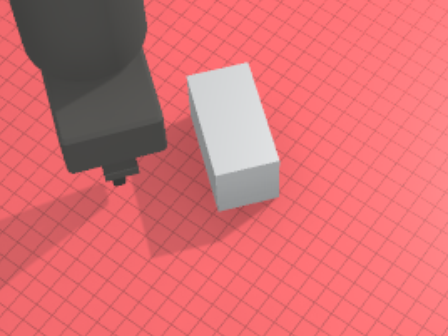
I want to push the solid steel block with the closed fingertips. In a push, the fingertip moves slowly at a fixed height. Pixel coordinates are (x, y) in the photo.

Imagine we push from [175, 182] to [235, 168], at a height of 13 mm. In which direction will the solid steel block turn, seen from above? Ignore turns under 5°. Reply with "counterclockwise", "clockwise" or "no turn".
counterclockwise
